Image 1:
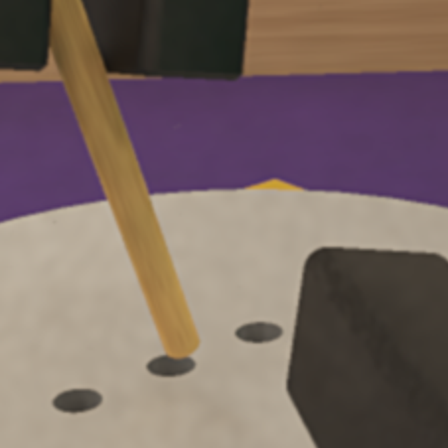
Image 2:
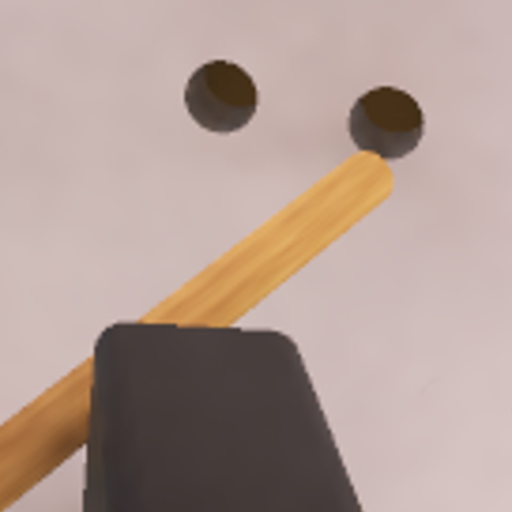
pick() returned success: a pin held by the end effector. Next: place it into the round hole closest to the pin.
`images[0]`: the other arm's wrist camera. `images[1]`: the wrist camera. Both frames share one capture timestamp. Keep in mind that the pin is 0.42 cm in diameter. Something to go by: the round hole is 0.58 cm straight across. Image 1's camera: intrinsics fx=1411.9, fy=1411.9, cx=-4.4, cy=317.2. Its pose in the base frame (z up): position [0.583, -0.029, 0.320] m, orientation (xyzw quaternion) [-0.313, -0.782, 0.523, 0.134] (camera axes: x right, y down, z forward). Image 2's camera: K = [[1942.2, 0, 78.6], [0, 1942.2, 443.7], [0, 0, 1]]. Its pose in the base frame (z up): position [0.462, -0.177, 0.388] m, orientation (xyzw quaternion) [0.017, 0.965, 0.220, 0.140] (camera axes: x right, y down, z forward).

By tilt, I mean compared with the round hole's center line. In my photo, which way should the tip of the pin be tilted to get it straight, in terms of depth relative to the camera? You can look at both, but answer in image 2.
Away from the camera
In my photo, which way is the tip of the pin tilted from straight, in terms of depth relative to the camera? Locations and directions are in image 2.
Toward the camera
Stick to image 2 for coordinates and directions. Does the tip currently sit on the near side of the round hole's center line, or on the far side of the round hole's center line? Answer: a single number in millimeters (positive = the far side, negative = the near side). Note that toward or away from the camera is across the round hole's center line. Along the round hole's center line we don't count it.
2.9
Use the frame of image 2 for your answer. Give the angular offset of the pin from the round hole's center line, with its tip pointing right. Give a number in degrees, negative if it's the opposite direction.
17
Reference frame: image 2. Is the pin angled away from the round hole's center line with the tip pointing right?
Yes
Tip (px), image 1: (182, 346)
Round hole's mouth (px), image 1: (171, 365)
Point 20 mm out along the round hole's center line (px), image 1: (159, 204)
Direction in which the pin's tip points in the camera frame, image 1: [0.33, 0.68, 0.66]
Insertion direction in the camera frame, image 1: [0.12, 0.90, 0.42]
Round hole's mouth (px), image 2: (386, 124)
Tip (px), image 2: (371, 175)
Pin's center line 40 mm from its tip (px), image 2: (53, 427)
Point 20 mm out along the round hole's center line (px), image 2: (348, 209)
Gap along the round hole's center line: 3.6 mm
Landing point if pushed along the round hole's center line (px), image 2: (377, 160)
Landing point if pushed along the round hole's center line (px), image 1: (184, 374)
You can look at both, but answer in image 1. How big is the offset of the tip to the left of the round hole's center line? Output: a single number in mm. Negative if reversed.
-1.5
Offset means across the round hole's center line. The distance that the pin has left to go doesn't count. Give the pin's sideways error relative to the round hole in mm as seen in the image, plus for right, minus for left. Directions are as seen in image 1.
+1.5 mm
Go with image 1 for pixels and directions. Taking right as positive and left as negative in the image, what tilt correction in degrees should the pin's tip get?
-11°
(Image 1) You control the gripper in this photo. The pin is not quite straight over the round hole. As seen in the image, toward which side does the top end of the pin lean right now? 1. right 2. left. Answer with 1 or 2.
2
